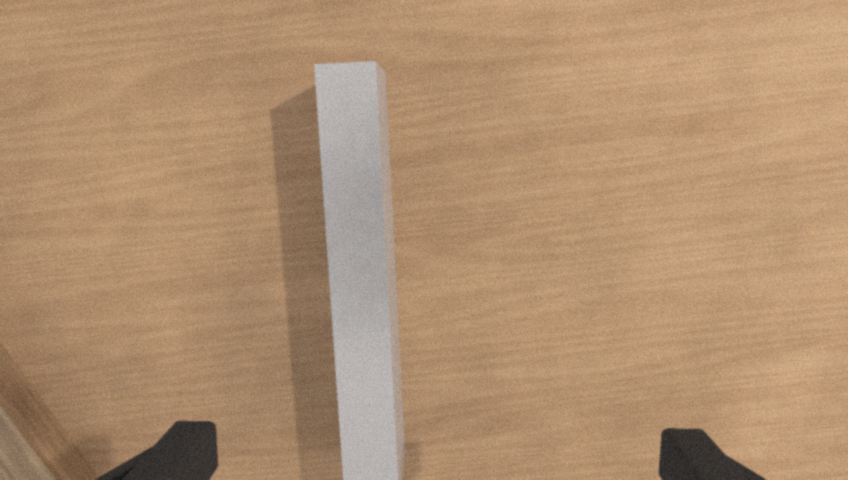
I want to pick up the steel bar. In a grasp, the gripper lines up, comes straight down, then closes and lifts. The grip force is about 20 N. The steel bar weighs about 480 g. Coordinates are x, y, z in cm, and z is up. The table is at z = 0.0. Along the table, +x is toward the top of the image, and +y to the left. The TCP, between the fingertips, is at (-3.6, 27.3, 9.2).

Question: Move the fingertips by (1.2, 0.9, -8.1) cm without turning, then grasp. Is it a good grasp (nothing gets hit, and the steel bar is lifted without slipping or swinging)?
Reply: Yes

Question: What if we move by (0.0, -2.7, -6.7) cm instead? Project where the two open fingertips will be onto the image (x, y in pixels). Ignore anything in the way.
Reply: (390, 331) and (670, 334)

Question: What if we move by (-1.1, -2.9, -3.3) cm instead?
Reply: (388, 419) and (729, 424)

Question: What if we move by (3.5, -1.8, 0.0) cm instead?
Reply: (307, 261) and (776, 266)

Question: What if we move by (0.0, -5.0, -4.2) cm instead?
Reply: (476, 363) and (804, 368)
